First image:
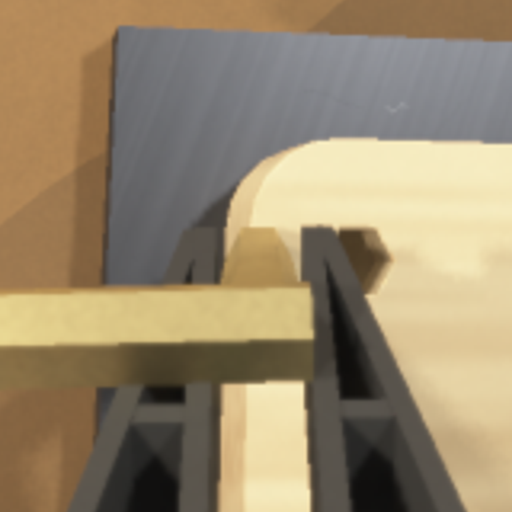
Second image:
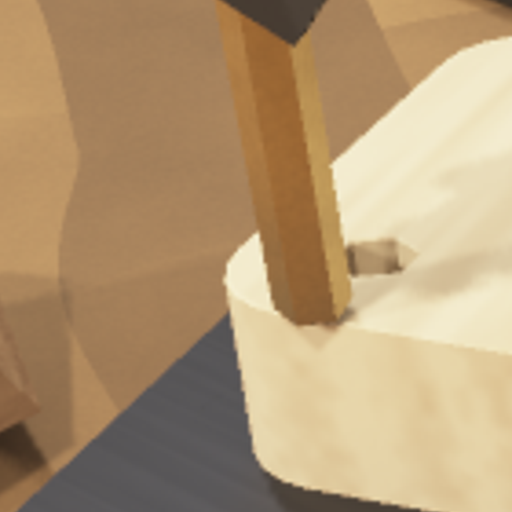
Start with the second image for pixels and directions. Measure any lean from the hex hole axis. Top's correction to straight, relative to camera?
10° away from the camera.
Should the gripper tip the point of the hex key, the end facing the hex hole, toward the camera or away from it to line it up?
Toward the camera
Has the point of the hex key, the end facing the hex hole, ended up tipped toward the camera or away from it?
Away from it
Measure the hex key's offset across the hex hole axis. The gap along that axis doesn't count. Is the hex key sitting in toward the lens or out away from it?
in
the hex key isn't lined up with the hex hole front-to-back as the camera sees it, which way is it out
forward, toward the camera
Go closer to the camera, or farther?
Farther.
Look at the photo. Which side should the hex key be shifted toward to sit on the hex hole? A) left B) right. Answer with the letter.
B
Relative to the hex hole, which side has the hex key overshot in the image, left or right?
Left
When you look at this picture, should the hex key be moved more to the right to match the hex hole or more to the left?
right
